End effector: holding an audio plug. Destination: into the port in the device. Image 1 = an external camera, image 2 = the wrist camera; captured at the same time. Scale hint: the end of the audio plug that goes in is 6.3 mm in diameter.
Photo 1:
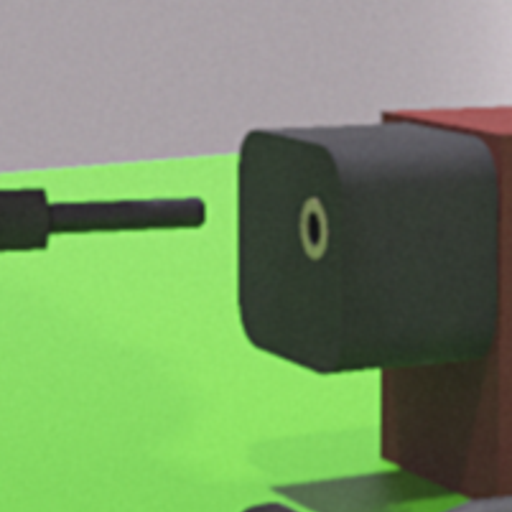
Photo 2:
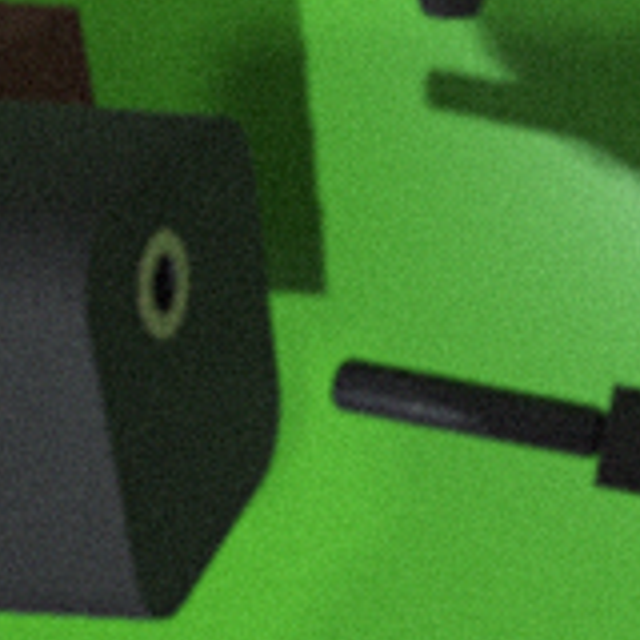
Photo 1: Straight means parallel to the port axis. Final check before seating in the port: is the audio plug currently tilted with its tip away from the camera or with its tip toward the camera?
It is tilted with its tip 9° toward the camera.

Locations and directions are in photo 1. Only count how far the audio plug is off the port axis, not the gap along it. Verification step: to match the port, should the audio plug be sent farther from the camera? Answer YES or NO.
NO

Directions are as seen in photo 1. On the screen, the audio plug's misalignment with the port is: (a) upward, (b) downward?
(a) upward

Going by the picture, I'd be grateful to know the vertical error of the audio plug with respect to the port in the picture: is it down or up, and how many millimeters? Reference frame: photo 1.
Up, 5 mm
